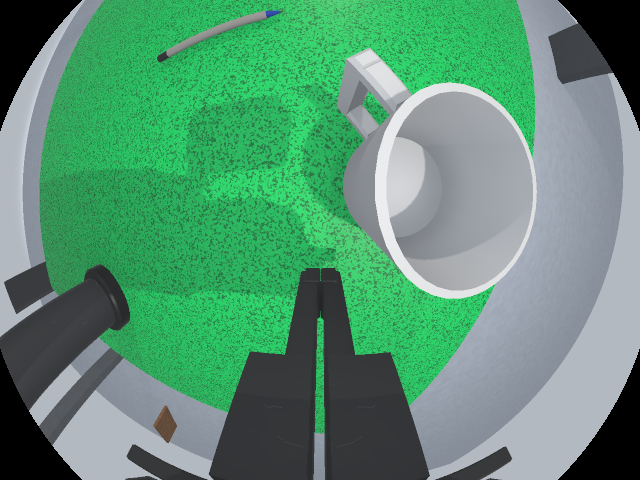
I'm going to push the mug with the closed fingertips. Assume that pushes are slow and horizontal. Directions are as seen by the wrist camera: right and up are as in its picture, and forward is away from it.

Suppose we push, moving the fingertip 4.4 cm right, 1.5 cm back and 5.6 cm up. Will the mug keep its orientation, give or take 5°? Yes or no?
Yes

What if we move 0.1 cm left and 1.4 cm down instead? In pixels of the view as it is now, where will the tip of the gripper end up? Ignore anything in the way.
(318, 306)

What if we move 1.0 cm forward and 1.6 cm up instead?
(320, 259)

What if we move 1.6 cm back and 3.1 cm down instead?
(320, 342)

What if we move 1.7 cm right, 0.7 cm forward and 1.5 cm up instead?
(347, 261)

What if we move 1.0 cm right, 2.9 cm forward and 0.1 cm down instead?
(333, 279)
